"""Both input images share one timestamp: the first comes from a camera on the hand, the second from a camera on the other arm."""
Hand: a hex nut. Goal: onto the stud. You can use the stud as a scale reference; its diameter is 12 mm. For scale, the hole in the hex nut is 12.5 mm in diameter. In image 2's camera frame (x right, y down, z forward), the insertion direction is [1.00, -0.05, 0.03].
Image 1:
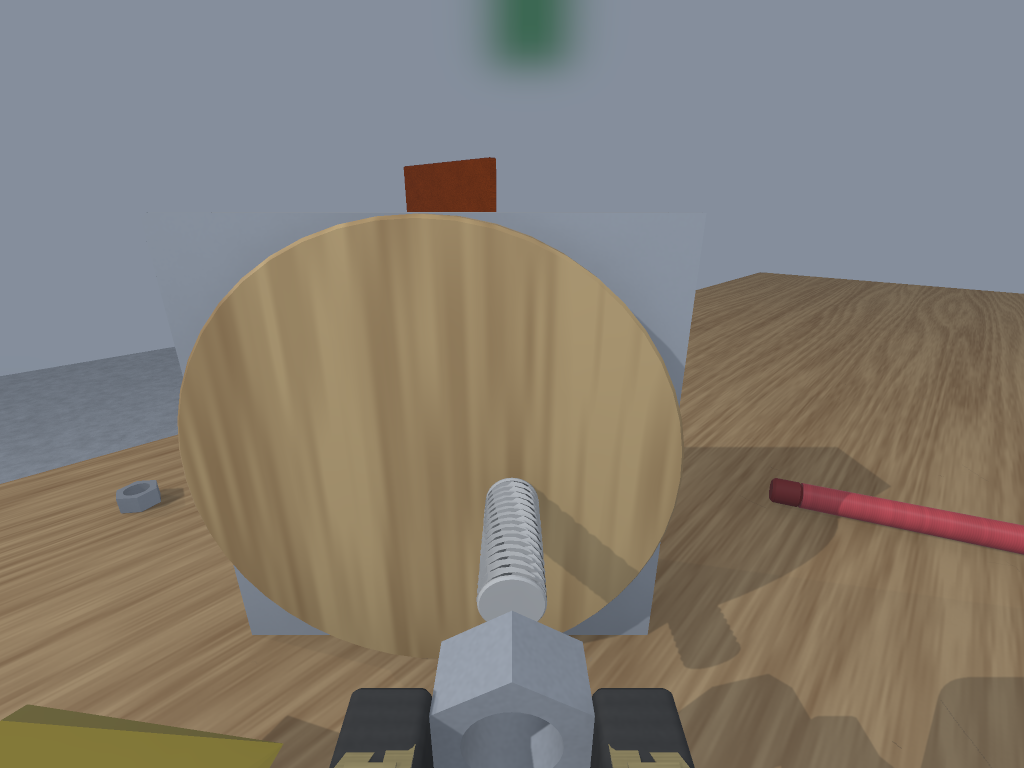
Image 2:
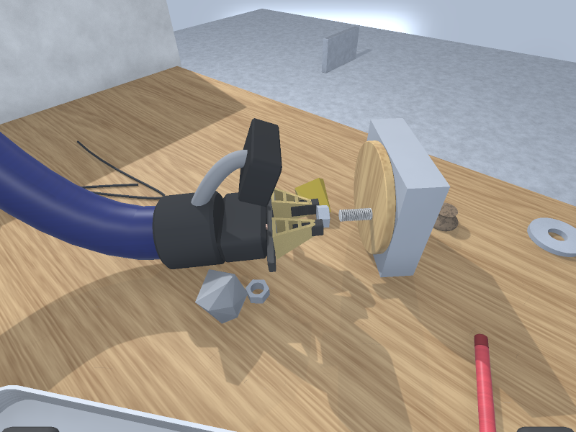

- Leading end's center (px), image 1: (512, 669)
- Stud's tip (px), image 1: (512, 605)
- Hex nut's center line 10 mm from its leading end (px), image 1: (511, 746)
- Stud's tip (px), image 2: (339, 215)
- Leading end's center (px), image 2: (328, 216)
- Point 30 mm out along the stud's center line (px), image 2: (308, 217)
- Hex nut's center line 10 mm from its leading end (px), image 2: (317, 216)
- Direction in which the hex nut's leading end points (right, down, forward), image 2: [1.00, -0.05, 0.03]
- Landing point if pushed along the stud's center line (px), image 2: (339, 215)
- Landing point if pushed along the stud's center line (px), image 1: (512, 604)

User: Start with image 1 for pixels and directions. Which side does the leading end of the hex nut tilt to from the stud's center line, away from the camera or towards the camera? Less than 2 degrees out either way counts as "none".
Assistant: none

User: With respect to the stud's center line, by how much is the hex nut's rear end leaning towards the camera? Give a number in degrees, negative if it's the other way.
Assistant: 0
